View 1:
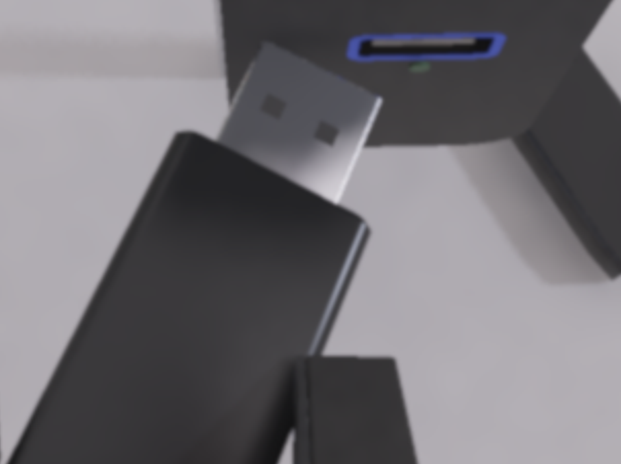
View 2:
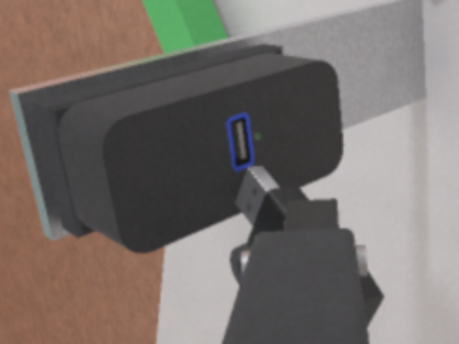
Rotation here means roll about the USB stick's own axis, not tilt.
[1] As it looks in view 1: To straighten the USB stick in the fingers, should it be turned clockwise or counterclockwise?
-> Counterclockwise
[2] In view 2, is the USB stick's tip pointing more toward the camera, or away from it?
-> Away
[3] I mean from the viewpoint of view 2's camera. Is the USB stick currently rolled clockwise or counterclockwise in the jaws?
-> Clockwise
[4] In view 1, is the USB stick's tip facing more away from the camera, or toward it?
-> Away
